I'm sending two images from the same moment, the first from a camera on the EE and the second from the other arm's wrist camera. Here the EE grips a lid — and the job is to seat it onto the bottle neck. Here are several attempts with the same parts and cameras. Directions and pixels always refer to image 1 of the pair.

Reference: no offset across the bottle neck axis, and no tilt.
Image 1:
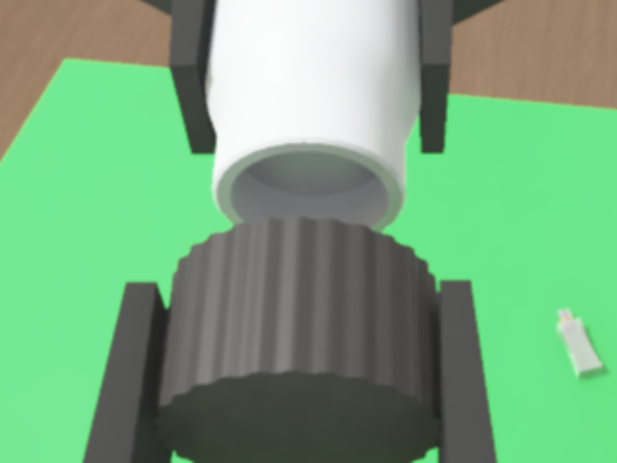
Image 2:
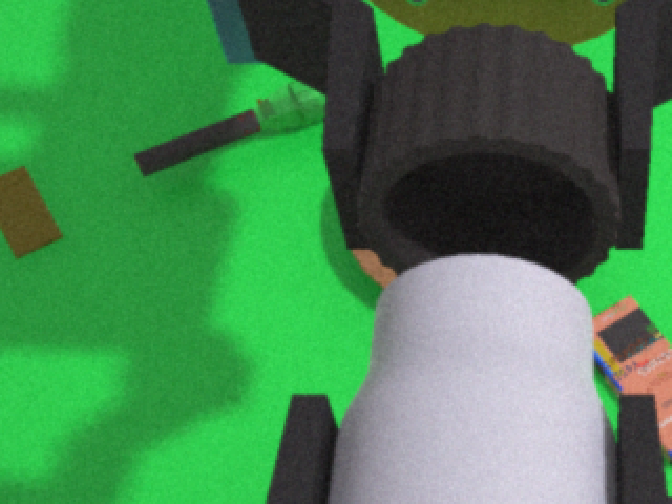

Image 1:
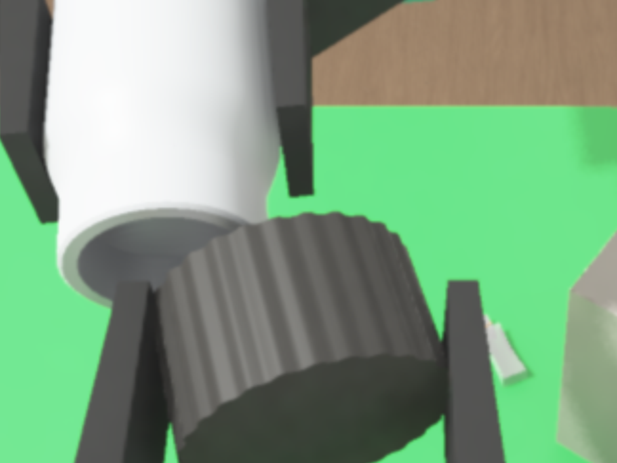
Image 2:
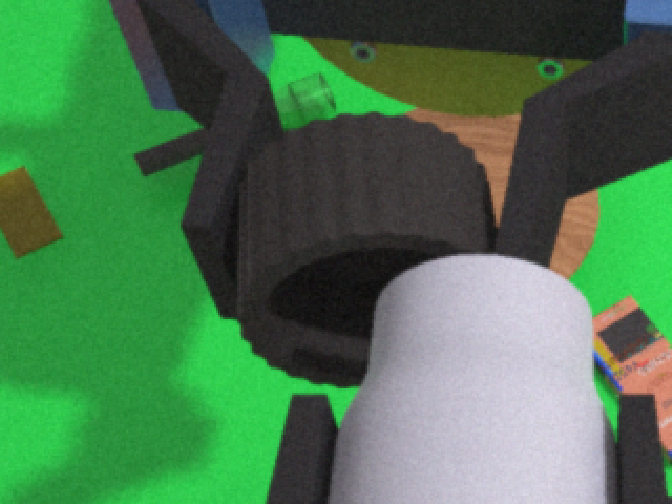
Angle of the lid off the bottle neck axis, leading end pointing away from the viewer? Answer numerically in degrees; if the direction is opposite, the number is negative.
1
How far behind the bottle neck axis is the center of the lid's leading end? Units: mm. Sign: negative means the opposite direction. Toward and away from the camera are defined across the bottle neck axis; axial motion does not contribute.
3.0

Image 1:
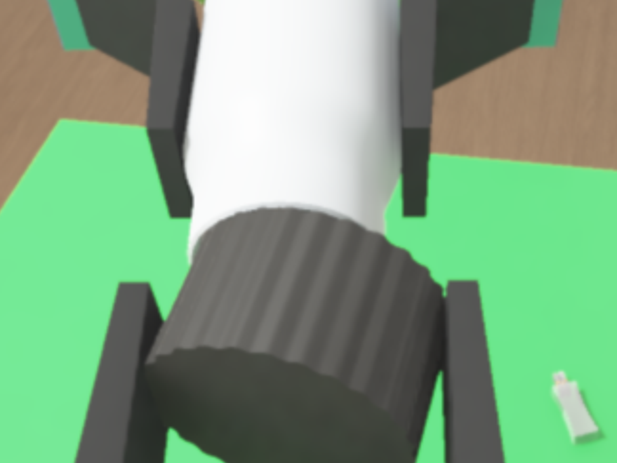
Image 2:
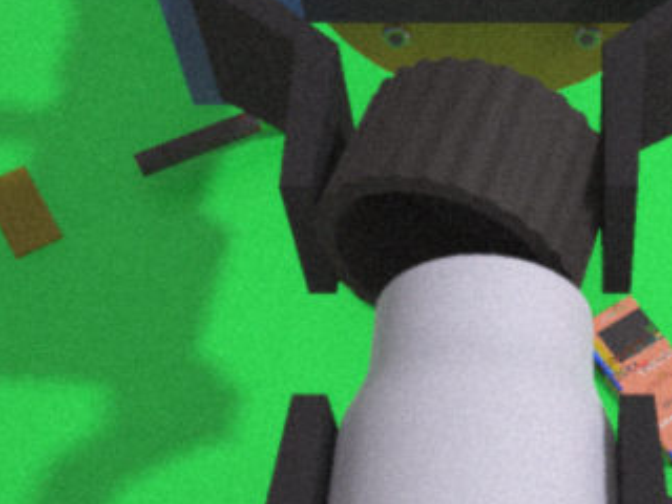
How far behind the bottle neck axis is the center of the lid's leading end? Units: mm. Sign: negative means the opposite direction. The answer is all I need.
-2.8

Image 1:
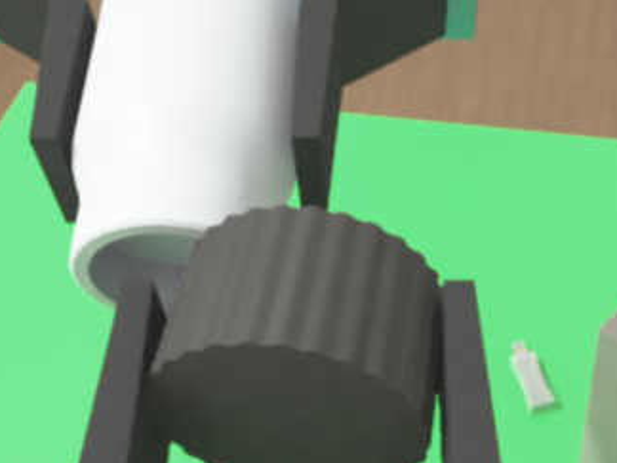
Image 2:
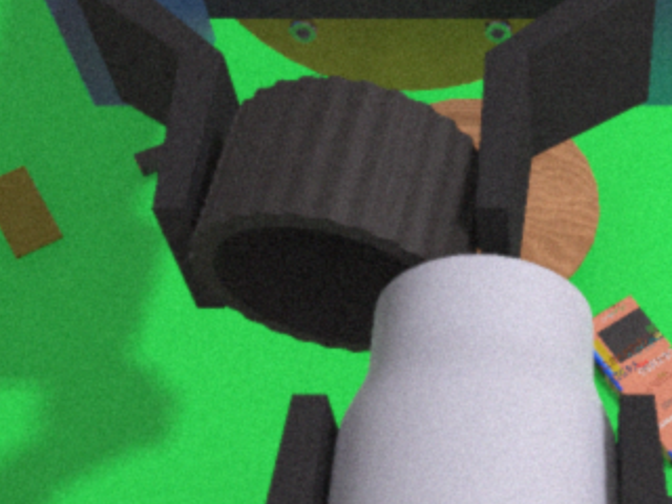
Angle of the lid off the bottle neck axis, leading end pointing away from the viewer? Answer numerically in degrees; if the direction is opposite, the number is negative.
5
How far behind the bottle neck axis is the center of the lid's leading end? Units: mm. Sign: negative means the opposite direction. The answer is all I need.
-4.7

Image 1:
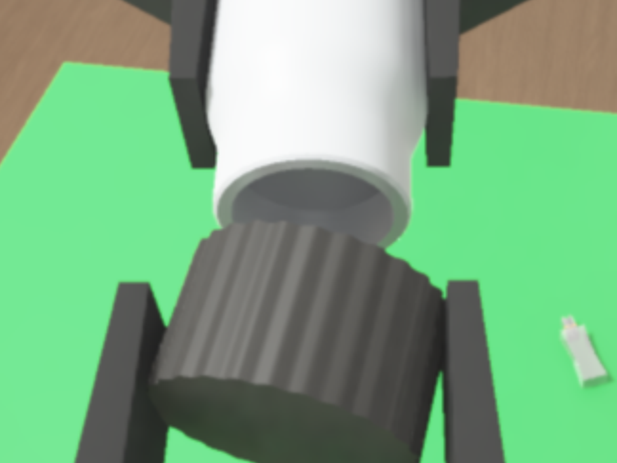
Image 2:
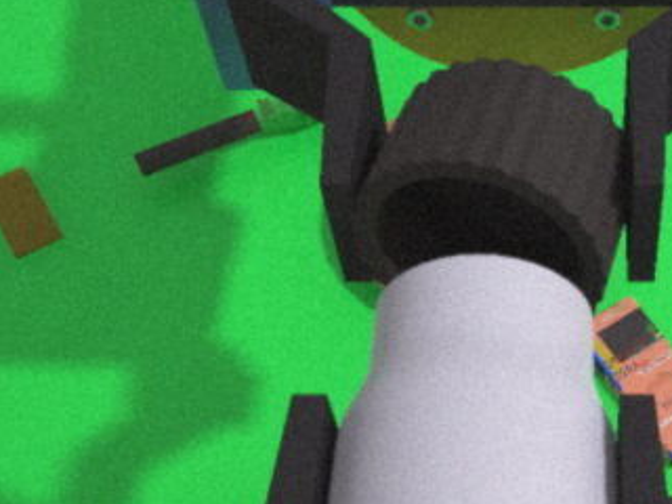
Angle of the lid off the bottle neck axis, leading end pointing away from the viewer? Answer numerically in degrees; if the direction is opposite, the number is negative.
-6
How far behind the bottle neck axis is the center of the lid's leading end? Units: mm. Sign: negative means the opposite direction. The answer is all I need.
1.5
